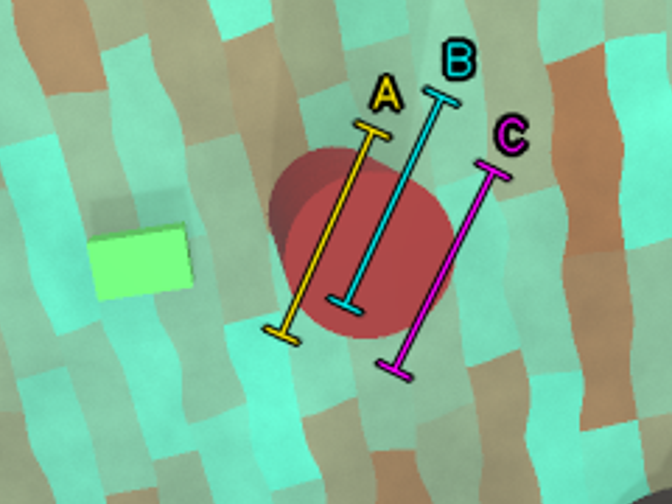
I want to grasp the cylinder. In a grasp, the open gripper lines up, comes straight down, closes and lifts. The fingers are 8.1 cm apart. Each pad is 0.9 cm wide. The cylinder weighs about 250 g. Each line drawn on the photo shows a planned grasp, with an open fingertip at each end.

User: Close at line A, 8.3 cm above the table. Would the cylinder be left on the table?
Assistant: No.
